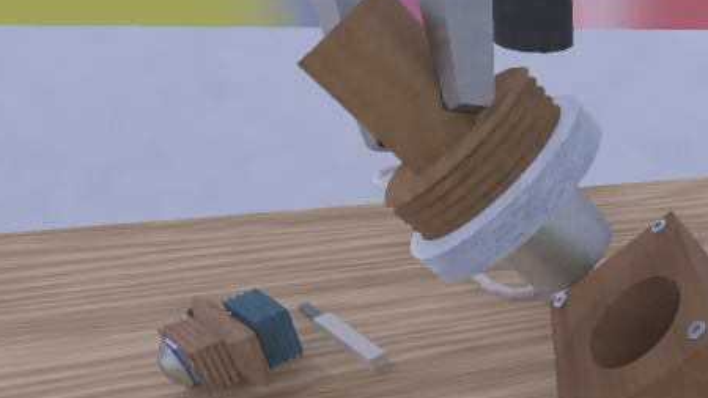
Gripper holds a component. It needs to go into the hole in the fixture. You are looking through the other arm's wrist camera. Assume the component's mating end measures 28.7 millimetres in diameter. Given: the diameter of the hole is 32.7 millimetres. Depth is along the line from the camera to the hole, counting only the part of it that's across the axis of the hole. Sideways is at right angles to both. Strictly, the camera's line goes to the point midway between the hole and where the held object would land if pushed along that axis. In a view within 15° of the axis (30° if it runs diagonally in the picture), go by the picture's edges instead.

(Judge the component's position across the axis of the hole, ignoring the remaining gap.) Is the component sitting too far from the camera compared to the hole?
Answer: Yes

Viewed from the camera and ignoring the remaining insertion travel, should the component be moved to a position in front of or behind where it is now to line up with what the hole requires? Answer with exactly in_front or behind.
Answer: in_front

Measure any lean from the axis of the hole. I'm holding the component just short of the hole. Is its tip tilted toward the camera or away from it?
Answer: Toward the camera.

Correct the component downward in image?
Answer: Yes

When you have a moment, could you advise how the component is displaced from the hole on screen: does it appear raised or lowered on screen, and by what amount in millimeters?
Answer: Raised, 1.3 mm

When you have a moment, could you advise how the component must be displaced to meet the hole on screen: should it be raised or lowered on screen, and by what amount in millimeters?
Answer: Lowered, 1.3 mm
